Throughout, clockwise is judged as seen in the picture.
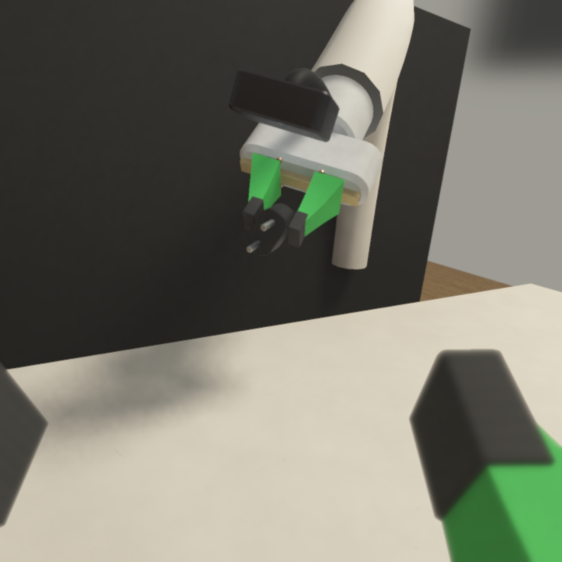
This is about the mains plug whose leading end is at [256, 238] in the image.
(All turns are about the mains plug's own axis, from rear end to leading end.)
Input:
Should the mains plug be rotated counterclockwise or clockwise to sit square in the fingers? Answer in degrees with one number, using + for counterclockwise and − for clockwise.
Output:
20
